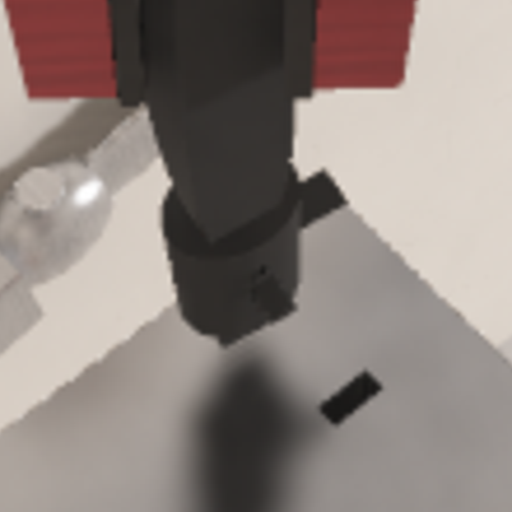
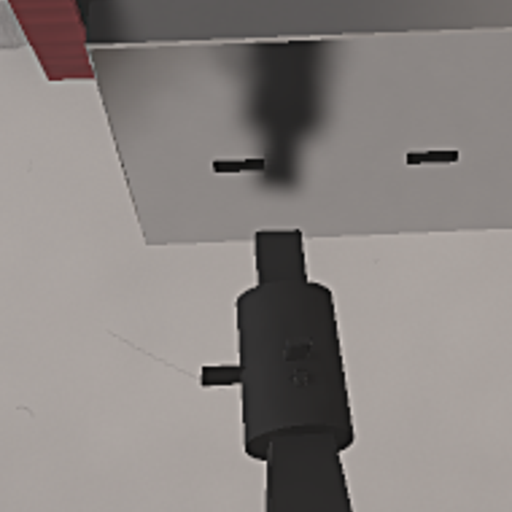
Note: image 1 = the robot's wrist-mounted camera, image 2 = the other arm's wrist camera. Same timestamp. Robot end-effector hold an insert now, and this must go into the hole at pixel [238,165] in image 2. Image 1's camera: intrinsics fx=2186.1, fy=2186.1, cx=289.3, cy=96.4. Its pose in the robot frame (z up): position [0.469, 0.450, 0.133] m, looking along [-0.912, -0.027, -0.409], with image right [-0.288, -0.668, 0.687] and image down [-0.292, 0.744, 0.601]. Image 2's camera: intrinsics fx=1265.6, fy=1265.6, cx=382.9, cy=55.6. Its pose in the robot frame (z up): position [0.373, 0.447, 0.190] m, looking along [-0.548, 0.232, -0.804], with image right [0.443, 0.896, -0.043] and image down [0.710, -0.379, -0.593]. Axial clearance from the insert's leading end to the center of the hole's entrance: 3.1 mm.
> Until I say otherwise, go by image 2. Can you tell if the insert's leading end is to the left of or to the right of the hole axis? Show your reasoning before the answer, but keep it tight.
Leading end at x=277, y=235, hole at x=238, y=165
Gap along the axis ≈ 3.1 mm
Pushed straight in, it lands at x=277, y=210
Its miss has a component of 38.8 px right
Scale that way ≈ 9.56 px/mm
Offset = 38.8 / 9.56 = 4.1 mm
So: right
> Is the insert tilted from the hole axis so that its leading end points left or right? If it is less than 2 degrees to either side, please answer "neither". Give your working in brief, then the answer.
Leading end at x=277, y=235
20 mm back along its center line: x=296, y=409
If it were straight, that would be at x=278, y=416
The difference has a component of 17.9 px right
At about 10.38 px/mm, that's 17.9 / 10.38 = 1.7 mm
Its tail end leans asin(1.7 / 20) = 5° that way, so its leading end points left
So: left
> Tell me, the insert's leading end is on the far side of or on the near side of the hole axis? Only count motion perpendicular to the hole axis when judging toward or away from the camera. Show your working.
Image 2: leading end at x=277, y=235, hole at x=238, y=165
Image 1: leading end at x=243, y=325, hole at x=350, y=397
Let g be the gap along the axis, d the offset away from image 2's camera, and s the offset to the right in image 2
s ≈ 4.1 mm
In image 2 it looks 7.3 mm out along the axis: 0.84 g + 0.54 d - 0.01 s = 7.3
In image 1 it looks -8.9 mm across the axis (right is positive): -0.65 d - 0.76 s = -8.9
Solving: g = 3.0 mm, d = 8.9 mm
So: far side
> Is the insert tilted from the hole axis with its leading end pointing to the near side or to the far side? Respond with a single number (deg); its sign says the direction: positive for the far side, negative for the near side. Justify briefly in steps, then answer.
If it were straight, the insert would be seen about 61° from end-on
It's seen about 57° from end-on
Its tail end leans 61 - 57 = 4° to the near side, so its leading end points to the far side
So: 4
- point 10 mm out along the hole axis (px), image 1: x=355, y=339
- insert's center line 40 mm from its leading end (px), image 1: x=219, y=92
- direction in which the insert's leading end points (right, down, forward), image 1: [0.02, 0.46, 0.89]
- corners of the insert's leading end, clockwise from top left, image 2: x=255, y=230, x=301, y=229, x=299, y=239, x=253, y=241
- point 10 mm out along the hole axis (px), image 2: x=237, y=252
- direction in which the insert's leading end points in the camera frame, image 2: [-0.14, -0.75, 0.65]
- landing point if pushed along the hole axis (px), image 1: x=243, y=343
